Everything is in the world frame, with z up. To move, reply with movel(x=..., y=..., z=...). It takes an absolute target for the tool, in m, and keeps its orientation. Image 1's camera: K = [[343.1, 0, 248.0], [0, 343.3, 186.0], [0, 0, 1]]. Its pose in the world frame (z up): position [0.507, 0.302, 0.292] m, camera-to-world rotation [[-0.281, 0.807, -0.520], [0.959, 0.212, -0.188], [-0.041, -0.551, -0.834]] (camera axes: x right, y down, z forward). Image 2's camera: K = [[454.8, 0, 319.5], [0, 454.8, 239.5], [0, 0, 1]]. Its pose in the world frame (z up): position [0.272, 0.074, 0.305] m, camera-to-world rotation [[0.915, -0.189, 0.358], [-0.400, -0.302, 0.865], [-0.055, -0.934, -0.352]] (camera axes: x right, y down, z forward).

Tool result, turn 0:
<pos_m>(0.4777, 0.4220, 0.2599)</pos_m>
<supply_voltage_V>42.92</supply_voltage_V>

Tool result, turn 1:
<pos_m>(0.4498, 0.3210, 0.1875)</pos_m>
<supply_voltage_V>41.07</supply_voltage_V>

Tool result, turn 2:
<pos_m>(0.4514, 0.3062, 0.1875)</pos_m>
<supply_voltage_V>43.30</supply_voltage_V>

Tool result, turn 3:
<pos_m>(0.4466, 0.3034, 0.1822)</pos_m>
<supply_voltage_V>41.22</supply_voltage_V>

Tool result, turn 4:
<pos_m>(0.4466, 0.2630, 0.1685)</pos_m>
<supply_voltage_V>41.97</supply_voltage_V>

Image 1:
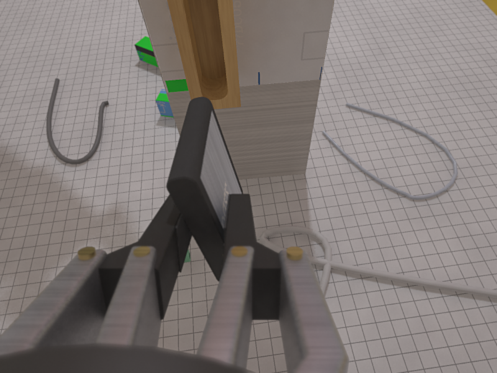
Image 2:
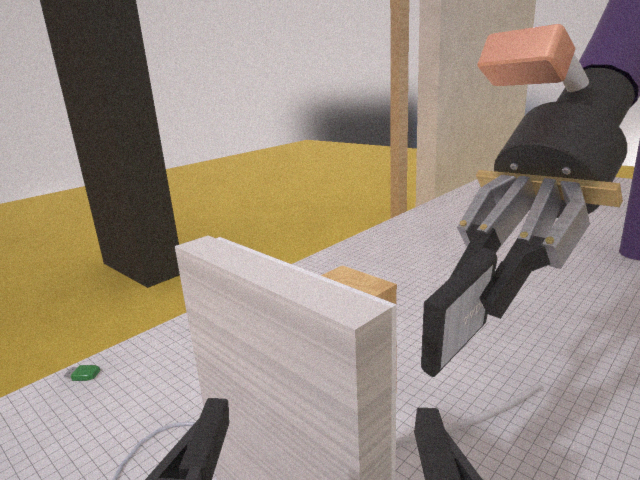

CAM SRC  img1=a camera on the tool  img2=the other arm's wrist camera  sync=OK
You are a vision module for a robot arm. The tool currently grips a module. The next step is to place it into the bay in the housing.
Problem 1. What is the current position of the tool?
(0.4466, 0.2630, 0.1685)
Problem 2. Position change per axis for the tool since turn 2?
(-0.0048, -0.0432, -0.0190)
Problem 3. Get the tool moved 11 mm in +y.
movel(x=0.4466, y=0.2740, z=0.1685)
